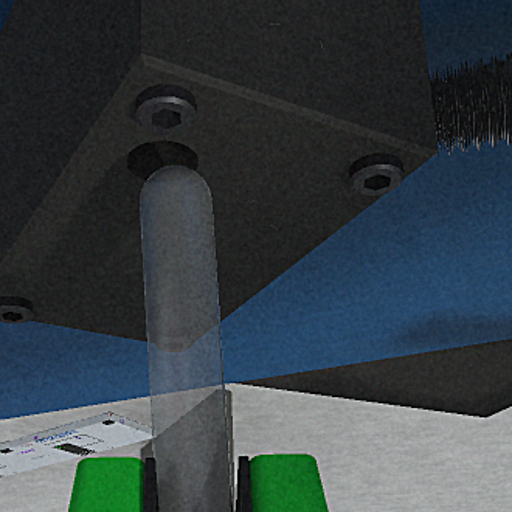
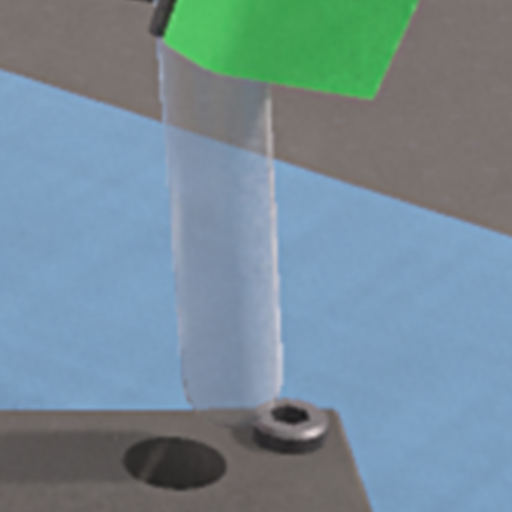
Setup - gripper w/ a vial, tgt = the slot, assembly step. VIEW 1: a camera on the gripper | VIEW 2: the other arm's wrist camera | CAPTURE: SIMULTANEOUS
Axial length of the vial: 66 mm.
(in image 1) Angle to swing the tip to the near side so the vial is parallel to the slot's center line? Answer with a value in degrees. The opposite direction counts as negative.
-11
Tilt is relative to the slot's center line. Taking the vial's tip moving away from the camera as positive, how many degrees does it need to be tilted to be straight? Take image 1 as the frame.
11°
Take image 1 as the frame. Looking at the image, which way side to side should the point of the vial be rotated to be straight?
Right
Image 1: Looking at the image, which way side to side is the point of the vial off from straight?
Left
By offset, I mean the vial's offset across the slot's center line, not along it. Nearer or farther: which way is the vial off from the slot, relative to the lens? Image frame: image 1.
Nearer
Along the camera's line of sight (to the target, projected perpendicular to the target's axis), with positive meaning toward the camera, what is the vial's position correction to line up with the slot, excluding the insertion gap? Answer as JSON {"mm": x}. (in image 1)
{"mm": -4.8}
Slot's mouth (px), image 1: (162, 162)
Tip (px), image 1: (173, 168)
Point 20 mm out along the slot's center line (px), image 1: (163, 309)
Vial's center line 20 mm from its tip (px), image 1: (183, 335)
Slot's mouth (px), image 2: (174, 463)
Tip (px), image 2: (234, 415)
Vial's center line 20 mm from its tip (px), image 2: (222, 219)
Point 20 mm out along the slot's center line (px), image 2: (193, 251)
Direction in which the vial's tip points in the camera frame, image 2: [0.11, 0.72, 0.69]
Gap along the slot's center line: 4.1 mm
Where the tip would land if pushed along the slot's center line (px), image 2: (229, 457)
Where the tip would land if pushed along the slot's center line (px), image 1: (173, 139)
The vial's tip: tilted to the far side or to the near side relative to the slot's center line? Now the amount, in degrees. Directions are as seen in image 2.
9 degrees to the far side
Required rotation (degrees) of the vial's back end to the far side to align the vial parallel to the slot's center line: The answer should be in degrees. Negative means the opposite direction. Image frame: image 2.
9
